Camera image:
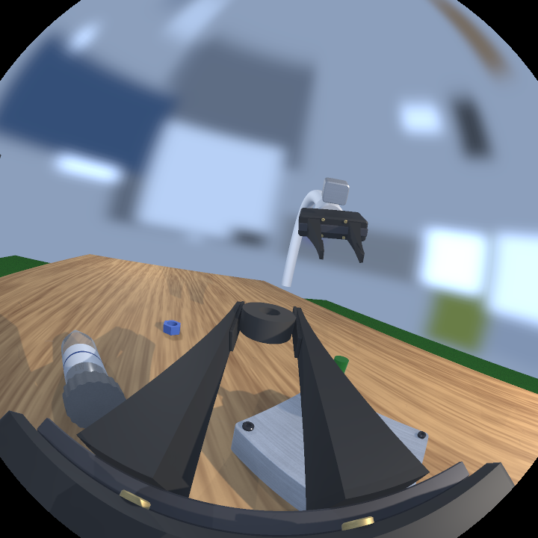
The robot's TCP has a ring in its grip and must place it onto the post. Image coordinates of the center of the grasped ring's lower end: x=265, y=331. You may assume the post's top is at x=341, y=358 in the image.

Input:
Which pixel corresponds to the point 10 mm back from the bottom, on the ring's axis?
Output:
x=269, y=313

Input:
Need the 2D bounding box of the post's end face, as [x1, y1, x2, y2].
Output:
[334, 355, 348, 362]

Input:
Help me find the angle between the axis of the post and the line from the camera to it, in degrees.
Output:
67°

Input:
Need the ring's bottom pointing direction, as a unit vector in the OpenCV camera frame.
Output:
[-0.20, 0.97, 0.11]

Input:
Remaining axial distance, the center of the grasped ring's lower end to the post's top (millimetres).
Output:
8.5 mm

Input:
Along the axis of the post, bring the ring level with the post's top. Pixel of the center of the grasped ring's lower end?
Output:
x=262, y=346

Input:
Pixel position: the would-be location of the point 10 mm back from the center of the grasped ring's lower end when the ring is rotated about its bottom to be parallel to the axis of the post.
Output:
x=268, y=313

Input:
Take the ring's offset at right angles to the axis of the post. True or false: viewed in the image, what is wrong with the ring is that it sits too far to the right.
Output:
False

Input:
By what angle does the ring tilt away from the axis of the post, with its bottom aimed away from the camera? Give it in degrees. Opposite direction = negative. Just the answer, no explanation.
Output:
3

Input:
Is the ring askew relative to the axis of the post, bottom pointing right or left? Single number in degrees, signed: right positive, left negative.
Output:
-1
